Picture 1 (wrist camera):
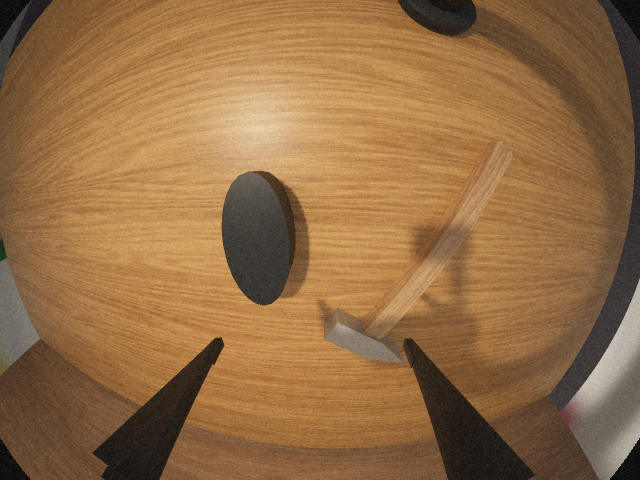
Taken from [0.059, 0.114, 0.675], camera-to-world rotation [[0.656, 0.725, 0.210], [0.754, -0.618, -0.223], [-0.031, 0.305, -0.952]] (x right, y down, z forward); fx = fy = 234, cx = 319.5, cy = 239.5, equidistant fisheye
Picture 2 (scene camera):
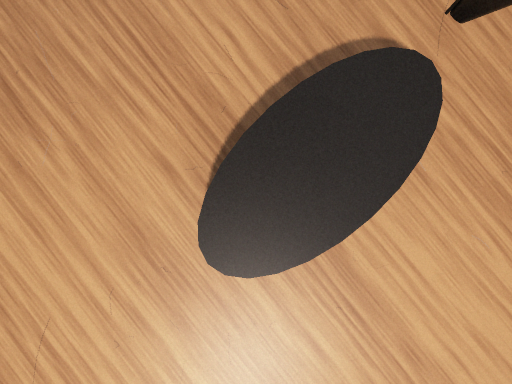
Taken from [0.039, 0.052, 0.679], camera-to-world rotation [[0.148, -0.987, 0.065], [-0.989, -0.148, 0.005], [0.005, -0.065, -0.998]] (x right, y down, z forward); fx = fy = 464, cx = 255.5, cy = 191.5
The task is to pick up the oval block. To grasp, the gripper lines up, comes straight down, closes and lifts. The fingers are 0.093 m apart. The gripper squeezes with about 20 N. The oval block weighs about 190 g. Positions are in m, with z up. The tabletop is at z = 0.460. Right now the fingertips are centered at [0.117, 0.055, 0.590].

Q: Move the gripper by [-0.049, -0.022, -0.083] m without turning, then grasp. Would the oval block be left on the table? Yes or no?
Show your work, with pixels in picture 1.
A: Open fingertips: [204, 247] and [313, 245]
Their height above the table: 0.047 m
Way in: clear.
Between the pads: nothing. They close 0.009 m short of it.
Answer: Yes

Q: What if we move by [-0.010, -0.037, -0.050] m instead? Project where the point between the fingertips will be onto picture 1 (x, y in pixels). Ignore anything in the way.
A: [268, 313]

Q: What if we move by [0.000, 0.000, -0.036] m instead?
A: [314, 307]

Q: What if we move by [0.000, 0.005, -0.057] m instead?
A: [321, 286]

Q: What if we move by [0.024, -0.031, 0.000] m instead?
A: [299, 390]

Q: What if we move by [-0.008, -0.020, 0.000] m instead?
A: [272, 354]

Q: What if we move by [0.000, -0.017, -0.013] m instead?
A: [289, 344]

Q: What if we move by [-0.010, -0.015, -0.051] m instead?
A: [289, 296]

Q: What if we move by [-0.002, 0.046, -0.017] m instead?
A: [379, 275]
